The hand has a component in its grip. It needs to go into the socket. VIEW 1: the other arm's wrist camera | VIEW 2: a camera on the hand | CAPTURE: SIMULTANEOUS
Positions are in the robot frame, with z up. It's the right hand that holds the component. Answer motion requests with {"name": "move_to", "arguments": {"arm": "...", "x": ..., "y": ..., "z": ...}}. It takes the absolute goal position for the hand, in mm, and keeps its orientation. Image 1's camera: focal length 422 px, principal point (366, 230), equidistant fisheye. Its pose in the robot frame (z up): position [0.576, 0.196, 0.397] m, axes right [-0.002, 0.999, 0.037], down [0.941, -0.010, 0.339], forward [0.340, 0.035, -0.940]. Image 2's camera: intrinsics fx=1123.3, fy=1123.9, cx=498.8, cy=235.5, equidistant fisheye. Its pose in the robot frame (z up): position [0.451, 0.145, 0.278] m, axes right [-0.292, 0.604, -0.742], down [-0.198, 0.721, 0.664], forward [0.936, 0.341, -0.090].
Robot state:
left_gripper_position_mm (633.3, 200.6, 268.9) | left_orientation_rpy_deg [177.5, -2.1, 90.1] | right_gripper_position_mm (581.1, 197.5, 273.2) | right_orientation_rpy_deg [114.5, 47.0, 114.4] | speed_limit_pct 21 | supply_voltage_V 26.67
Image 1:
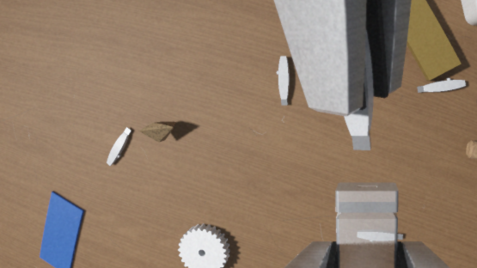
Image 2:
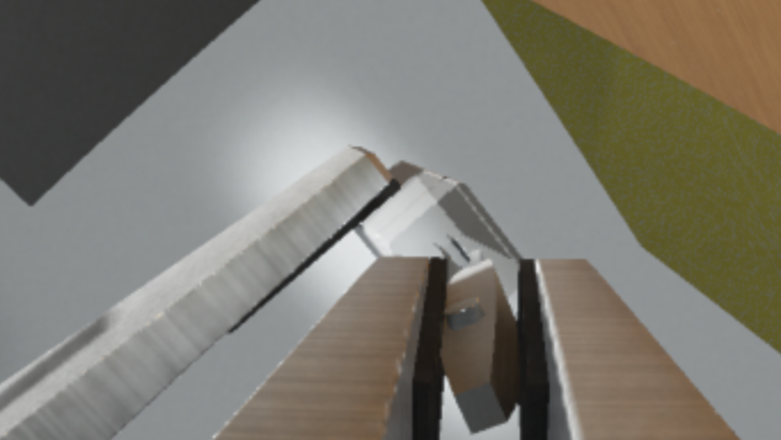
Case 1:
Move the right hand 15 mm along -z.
{"name": "move_to", "arguments": {"arm": "right", "x": 581.1, "y": 197.5, "z": 258.2}}

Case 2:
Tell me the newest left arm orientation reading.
[177.5, -2.1, 90.1]
